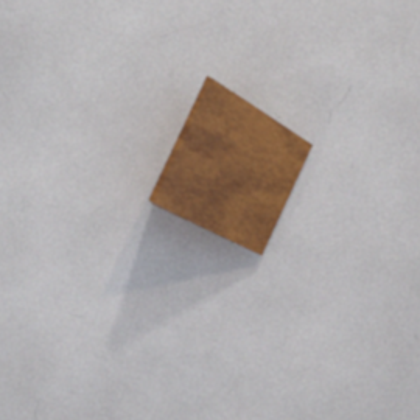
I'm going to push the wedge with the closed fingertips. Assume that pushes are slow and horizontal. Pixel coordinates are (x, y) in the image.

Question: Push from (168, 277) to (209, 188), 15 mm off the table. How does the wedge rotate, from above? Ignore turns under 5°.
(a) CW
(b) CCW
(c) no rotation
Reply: c

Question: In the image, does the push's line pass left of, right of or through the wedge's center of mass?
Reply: Through it

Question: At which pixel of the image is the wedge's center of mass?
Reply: (219, 165)

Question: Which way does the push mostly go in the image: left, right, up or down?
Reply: up
